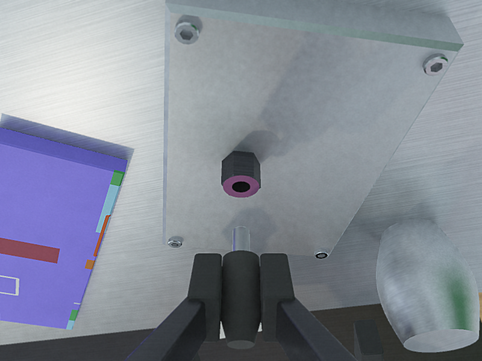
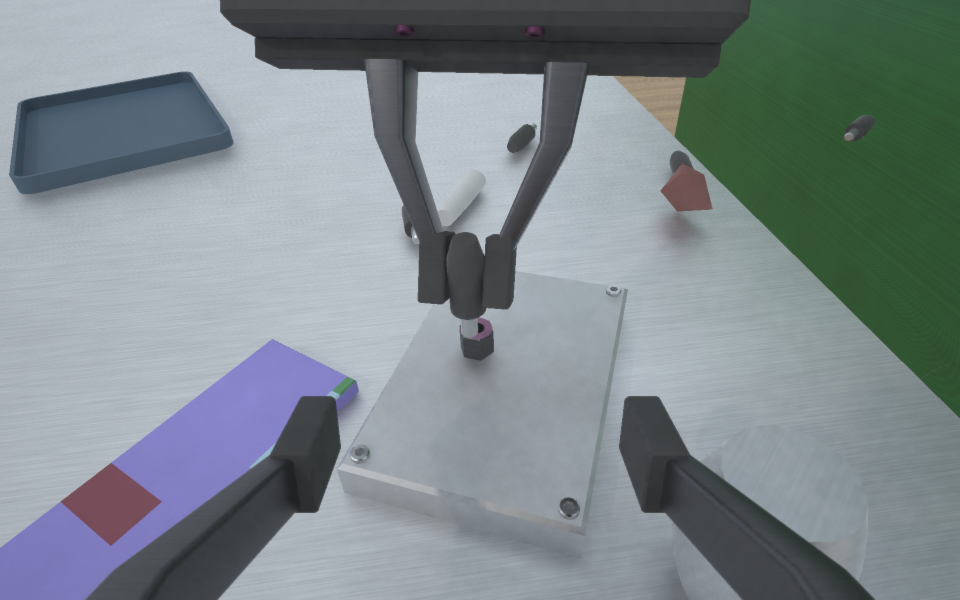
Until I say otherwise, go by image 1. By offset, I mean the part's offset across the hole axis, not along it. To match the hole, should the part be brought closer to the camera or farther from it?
Closer
